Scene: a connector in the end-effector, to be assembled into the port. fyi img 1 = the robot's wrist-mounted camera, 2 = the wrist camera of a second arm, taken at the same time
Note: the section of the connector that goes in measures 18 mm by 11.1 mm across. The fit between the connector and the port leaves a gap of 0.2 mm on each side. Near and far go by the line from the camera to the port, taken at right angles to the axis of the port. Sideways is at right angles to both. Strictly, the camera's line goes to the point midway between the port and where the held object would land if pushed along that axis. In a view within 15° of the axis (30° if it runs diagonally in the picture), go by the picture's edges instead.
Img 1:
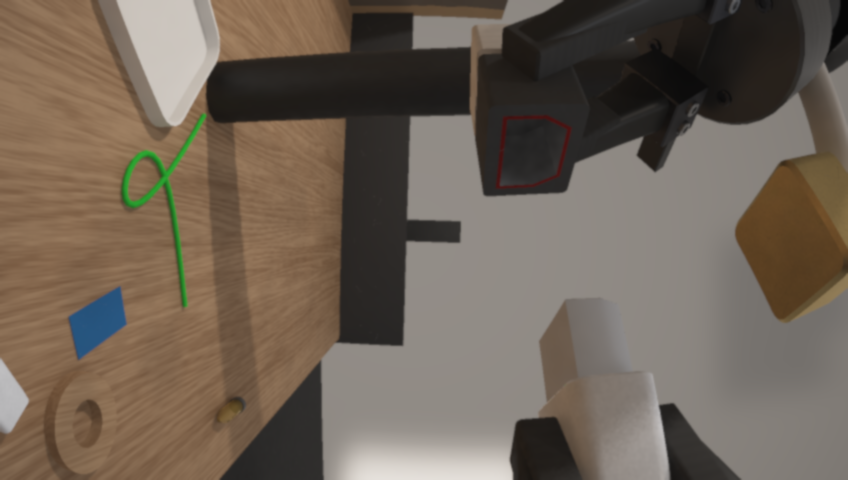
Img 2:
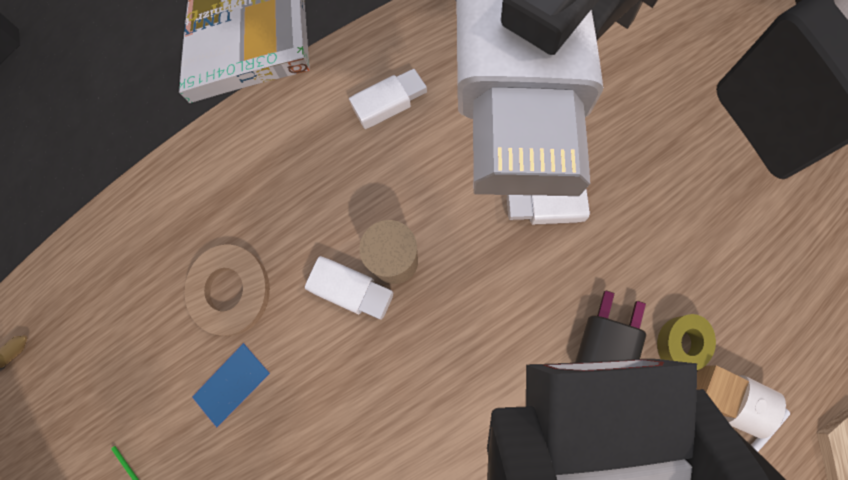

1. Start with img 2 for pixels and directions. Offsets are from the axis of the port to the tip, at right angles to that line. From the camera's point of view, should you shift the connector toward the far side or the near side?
The far side
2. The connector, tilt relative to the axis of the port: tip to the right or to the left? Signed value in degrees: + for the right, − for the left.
-1
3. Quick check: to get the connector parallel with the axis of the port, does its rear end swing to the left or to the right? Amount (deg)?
Left, 1°
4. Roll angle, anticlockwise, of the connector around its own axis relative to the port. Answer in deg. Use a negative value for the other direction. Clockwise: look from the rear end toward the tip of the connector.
-5
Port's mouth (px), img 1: [532, 154]
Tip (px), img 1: [578, 319]
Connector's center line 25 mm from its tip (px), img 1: [599, 453]
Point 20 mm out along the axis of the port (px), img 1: [553, 243]
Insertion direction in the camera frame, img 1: [-0.02, -0.84, 0.54]
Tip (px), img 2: [532, 185]
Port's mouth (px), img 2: [608, 365]
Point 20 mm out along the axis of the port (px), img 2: [606, 245]
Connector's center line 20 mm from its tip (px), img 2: [526, 72]
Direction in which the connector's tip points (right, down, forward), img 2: [-0.03, 0.98, -0.18]
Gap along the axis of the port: 28.2 mm
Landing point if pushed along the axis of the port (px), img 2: [535, 372]
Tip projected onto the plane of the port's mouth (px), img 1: [552, 198]
